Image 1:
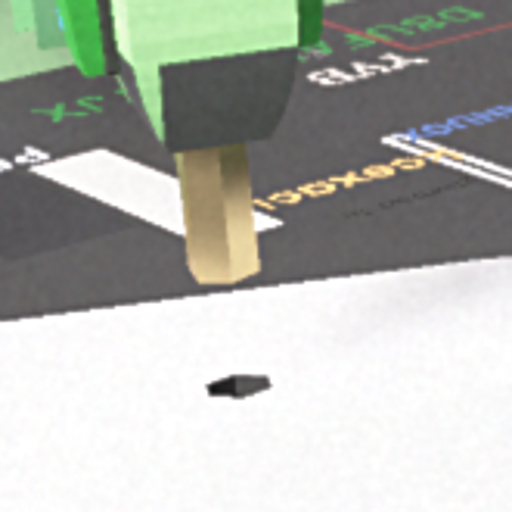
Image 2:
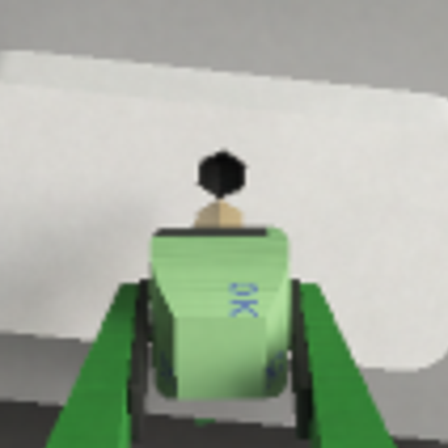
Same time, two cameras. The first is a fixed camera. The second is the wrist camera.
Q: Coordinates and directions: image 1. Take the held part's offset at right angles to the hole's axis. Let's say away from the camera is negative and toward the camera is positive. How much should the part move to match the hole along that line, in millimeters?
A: +3 mm
